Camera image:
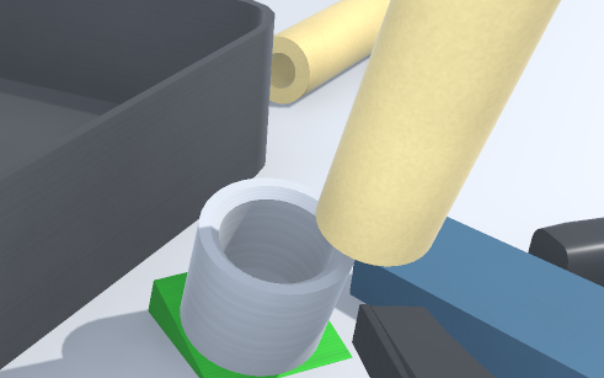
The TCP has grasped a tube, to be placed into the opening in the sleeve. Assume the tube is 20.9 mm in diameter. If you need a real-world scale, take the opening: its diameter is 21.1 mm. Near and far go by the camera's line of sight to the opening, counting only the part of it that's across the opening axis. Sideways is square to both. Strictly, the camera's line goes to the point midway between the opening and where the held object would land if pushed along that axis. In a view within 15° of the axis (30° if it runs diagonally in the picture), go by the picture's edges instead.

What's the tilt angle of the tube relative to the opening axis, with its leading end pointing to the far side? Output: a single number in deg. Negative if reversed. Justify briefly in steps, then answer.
Leading end at [374, 221]
30 mm back along its center line: [437, 79]
If it were straight, that would be at [437, 79]
The difference has a component of 0.0 px to the far side
At about 3.98 px/mm, that's 0.0 / 3.98 = 0.0 mm
Its back end leans asin(0.0 / 30) = 0° that way
Answer: 0
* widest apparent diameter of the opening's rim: 117 px
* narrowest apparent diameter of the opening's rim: 82 px
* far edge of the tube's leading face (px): [387, 184]
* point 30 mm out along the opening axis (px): [321, 98]
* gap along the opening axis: 5.5 mm
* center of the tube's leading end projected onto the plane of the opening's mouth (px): [365, 243]
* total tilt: 0°
